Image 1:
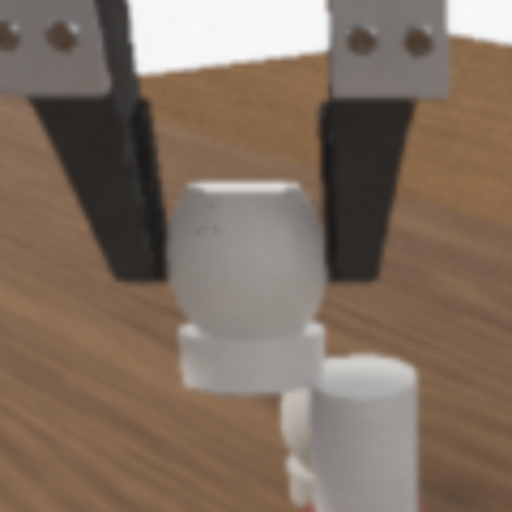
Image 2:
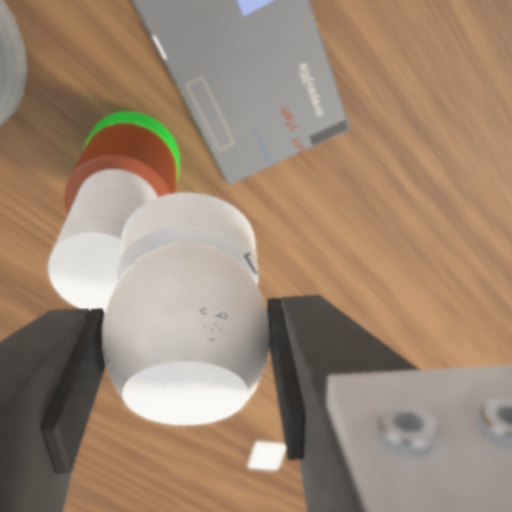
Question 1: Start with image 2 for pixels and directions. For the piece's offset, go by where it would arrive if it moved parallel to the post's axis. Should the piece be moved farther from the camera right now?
Yes
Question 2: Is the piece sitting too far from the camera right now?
No
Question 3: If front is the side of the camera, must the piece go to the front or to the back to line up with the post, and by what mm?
To the back, 13 mm.
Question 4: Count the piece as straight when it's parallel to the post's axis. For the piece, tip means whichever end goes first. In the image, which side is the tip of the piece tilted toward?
Left
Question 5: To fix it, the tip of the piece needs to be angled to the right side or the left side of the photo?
It needs to be angled to the right side.
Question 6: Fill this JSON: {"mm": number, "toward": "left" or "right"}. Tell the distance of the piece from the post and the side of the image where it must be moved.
{"mm": 16, "toward": "left"}
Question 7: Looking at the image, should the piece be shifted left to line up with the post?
Yes
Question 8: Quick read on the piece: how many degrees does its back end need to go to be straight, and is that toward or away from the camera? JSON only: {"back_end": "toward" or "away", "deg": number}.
{"back_end": "toward", "deg": 10}
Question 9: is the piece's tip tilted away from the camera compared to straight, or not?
no
